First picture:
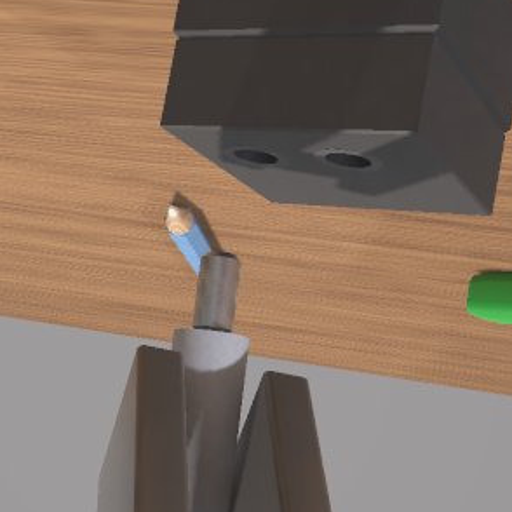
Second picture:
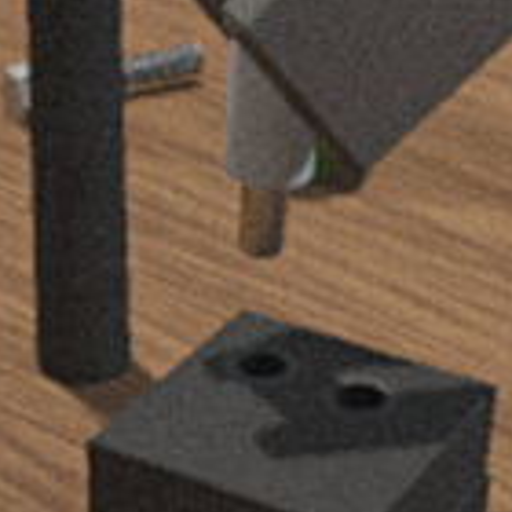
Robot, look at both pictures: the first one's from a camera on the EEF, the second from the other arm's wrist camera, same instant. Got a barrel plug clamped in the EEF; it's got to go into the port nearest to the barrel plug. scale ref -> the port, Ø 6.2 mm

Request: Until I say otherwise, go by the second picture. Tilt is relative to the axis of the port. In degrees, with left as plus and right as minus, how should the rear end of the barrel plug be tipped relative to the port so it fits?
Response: +2°
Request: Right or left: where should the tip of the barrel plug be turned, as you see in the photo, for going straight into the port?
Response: right
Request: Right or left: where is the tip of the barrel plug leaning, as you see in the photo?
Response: left
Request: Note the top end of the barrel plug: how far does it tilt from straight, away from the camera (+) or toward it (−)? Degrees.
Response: -3°
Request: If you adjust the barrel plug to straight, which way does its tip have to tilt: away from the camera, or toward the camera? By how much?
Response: Toward the camera, 3 degrees
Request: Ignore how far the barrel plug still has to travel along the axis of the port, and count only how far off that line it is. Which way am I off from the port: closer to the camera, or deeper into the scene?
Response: Deeper into the scene.
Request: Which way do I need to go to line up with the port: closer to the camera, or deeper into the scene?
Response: Closer to the camera.
